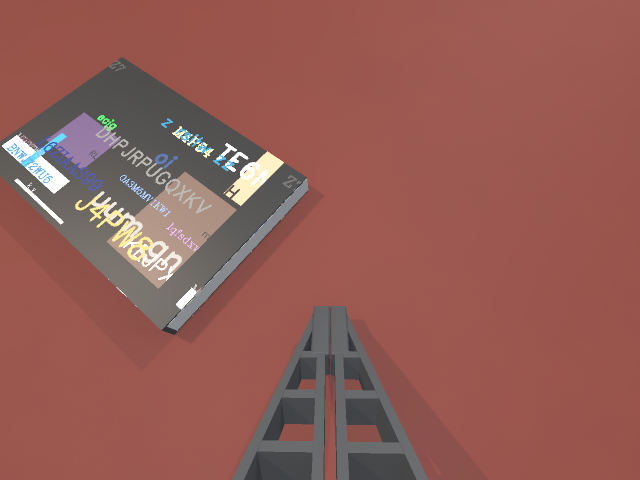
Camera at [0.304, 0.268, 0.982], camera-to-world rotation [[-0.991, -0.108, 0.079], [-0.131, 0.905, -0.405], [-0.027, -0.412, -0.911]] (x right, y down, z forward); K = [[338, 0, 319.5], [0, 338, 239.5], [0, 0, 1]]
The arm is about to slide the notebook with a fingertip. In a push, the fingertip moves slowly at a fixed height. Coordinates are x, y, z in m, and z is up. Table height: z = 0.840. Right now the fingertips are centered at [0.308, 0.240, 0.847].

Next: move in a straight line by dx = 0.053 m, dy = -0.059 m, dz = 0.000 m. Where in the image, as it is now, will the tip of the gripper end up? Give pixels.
[235, 180]

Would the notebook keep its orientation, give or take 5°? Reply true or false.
false
